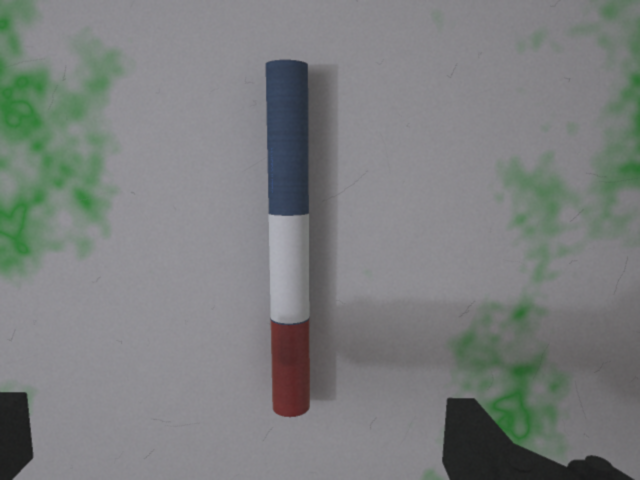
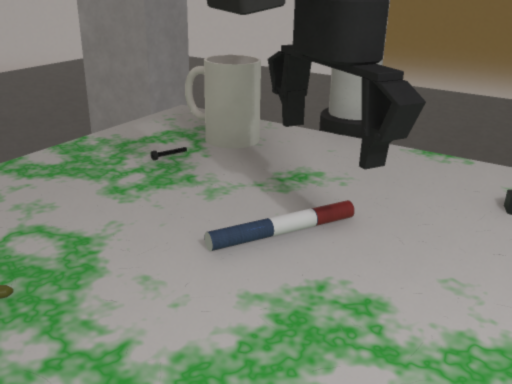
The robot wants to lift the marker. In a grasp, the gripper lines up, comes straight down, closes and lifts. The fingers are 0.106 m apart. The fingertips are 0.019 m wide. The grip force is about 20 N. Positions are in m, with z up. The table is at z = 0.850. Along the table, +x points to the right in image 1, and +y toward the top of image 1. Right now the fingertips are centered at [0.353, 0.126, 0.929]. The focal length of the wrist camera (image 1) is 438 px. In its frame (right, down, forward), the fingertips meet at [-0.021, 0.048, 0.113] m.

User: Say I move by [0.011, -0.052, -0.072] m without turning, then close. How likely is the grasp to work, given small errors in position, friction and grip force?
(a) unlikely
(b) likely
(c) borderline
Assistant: a
